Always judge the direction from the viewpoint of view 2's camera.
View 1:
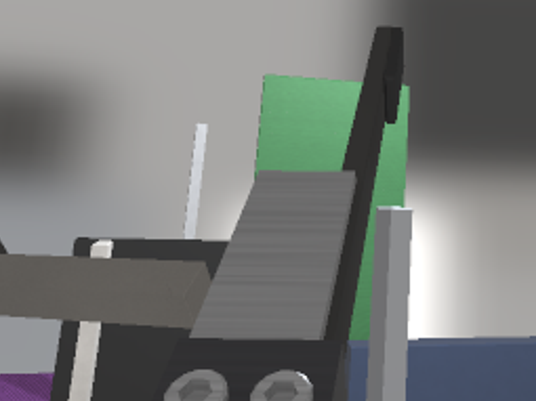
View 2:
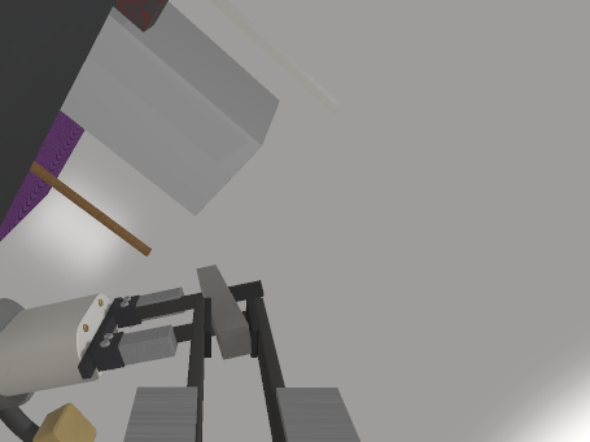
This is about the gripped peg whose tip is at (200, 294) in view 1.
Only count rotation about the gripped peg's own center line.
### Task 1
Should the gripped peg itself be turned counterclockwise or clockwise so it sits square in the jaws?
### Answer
clockwise
